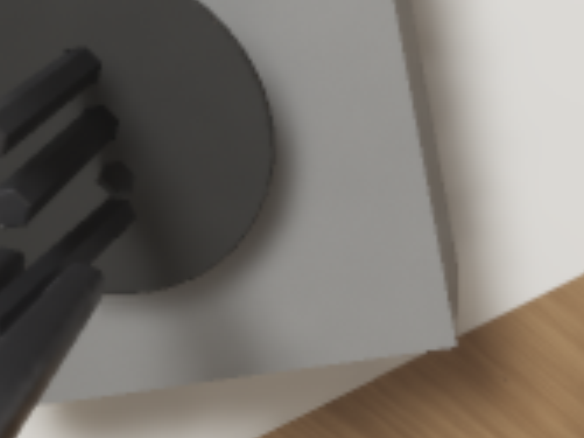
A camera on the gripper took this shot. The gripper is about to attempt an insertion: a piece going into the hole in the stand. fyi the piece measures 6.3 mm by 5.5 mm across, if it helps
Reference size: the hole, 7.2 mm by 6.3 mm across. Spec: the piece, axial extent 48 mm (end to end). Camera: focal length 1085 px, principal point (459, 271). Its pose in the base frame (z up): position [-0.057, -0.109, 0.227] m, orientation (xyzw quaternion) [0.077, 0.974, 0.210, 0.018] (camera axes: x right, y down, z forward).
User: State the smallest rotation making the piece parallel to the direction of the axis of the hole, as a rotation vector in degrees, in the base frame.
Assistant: [-2, -4, 0]
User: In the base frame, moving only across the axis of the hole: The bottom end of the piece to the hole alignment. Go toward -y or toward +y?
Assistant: -y
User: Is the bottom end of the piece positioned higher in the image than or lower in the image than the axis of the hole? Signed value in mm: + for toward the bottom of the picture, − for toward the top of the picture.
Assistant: 3.2
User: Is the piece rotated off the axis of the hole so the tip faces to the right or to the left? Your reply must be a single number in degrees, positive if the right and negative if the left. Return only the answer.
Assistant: 4.4
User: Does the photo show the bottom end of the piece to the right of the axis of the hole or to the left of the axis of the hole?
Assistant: Right
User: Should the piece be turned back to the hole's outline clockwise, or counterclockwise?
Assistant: counterclockwise
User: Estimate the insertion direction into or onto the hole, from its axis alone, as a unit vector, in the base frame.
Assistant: [0.00, 0.00, -1.00]
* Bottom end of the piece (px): (118, 212)
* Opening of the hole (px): (116, 179)
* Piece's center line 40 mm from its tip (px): (11, 311)
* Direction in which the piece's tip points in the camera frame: [0.08, -0.39, 0.92]
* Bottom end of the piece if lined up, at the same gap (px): (102, 194)
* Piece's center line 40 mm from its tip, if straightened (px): (34, 318)
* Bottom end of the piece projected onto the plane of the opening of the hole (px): (131, 196)
